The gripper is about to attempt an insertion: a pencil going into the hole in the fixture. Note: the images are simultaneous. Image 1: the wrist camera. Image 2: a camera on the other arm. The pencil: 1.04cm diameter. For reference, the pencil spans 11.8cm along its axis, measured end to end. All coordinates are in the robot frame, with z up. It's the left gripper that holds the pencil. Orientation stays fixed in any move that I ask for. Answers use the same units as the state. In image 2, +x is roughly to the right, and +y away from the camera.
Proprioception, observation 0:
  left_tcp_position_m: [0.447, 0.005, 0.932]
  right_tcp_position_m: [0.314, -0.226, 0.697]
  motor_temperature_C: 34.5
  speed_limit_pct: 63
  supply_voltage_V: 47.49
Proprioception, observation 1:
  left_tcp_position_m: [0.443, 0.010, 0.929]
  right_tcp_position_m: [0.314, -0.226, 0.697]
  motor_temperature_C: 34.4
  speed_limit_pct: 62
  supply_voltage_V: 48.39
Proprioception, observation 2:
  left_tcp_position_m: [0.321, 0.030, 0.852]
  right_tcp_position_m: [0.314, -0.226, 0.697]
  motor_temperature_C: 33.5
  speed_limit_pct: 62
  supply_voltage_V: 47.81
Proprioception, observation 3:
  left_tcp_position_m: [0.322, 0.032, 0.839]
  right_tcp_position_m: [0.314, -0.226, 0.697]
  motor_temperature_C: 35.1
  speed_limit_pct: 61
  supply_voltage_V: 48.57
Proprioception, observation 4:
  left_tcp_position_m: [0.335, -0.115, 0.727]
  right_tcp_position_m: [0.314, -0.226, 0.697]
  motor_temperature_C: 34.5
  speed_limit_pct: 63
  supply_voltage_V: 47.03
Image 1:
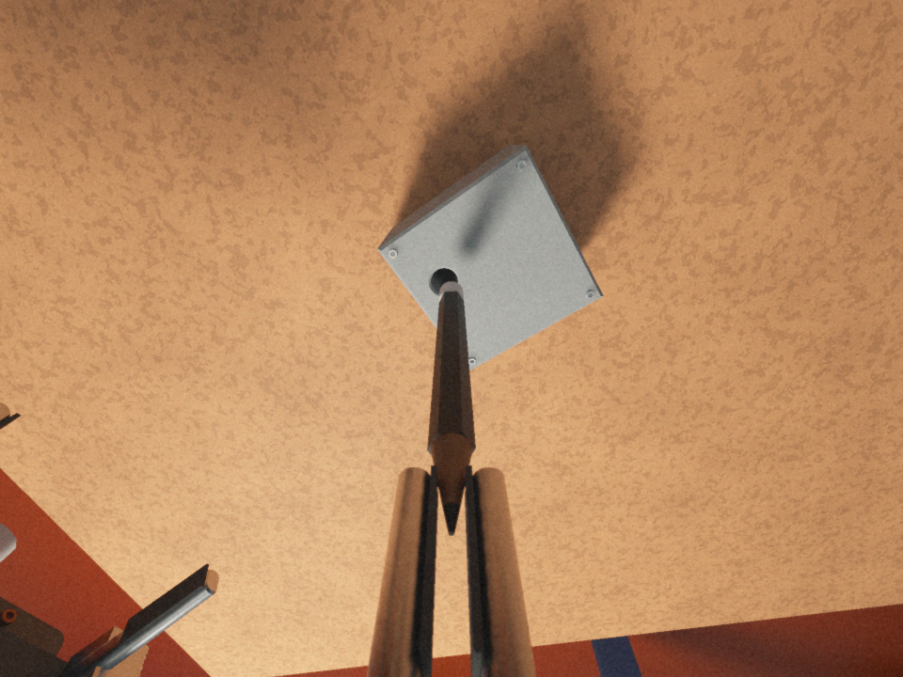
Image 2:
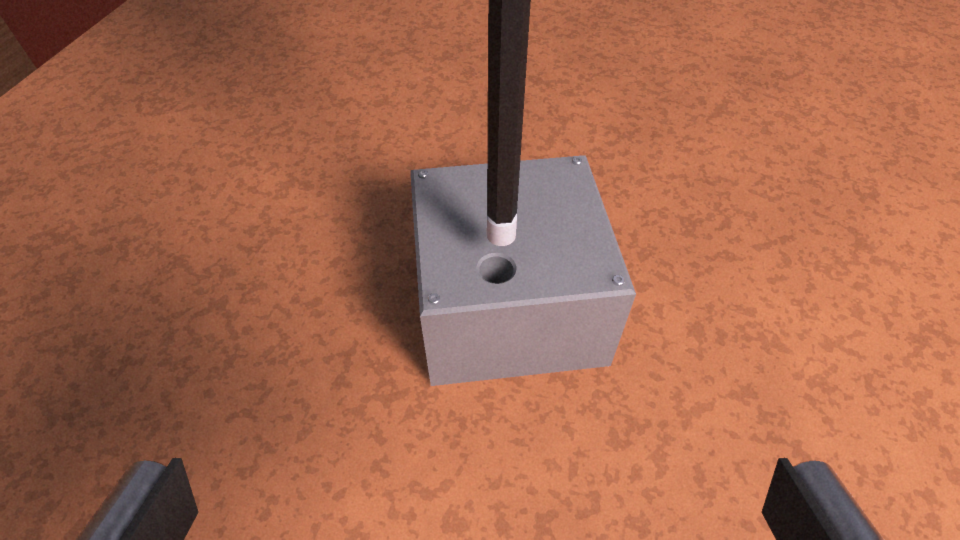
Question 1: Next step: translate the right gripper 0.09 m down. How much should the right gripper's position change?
[0.000, 0.000, -0.090]

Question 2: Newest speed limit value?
63%

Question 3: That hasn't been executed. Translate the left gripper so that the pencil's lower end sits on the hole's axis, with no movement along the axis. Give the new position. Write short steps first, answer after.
Now at [0.335, -0.115, 0.727]
Move by [-0.002, -0.003, 0.000]
x: 0.335 - 0.002 = 0.333
y: -0.115 - 0.003 = -0.118
z: 0.727 + 0.000 = 0.727
Answer: [0.333, -0.118, 0.727]
